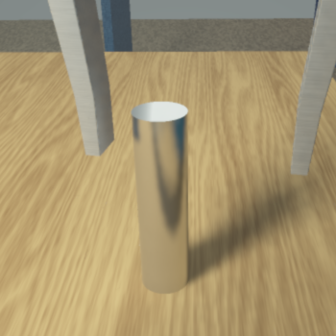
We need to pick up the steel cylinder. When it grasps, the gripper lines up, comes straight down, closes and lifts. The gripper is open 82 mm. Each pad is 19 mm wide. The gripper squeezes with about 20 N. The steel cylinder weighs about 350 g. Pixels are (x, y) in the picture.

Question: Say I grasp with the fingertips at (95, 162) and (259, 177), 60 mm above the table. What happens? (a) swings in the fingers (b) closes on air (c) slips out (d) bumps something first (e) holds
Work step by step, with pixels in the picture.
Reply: Way in: clear.
The fingers overlap it by 33 mm from their tips.
Width at the pads: 24 mm
Once gripped, the pads press on it about 10° from head-on.
Weight: about 350 g
Center of mass: (162, 202), 8 mm horizontally from the middle of where it's gripped
The pads can hold that.
Answer: e
